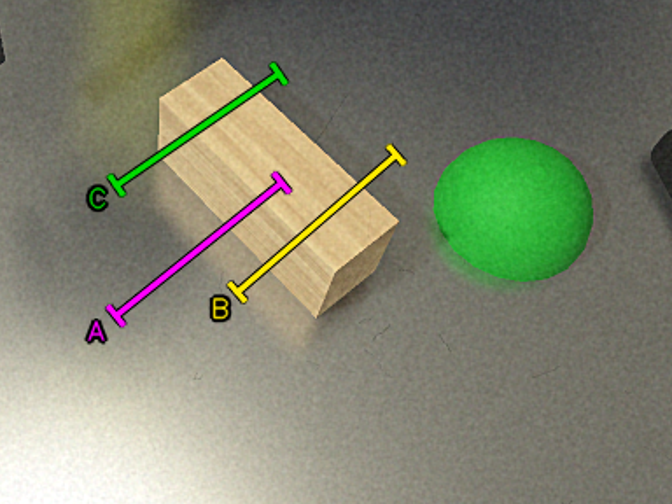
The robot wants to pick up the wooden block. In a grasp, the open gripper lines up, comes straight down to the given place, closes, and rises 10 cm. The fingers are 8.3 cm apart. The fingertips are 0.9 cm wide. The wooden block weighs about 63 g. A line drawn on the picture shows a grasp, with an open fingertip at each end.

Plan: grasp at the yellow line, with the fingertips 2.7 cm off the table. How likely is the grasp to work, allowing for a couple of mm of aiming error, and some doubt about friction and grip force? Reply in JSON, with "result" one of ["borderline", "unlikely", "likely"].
{"result": "likely"}
